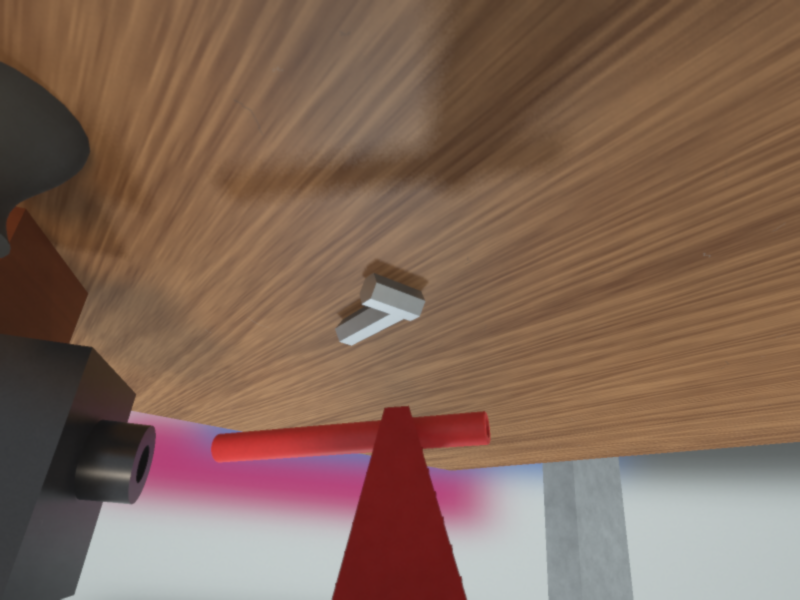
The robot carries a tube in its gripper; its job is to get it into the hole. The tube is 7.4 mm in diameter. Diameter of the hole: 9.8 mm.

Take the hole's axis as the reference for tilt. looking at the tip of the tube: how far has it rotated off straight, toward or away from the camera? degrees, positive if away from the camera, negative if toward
+32.0°

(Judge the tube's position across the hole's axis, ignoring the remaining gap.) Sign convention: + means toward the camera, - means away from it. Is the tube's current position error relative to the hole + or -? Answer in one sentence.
The error is +.

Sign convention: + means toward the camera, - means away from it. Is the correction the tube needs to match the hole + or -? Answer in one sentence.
The correction is -.

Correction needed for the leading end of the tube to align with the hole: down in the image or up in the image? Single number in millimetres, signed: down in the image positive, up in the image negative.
6

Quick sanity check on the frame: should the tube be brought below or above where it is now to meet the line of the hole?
Below

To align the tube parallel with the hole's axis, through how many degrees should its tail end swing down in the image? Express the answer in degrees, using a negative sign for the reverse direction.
8.0

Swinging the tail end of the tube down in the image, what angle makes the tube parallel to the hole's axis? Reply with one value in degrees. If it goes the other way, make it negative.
8.0
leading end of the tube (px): [220, 447]
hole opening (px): [142, 463]
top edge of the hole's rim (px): [147, 445]
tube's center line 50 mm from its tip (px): [397, 434]
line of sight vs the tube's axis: 52.9°
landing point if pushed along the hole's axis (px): [143, 439]
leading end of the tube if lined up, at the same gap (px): [217, 471]
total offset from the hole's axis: 8 mm
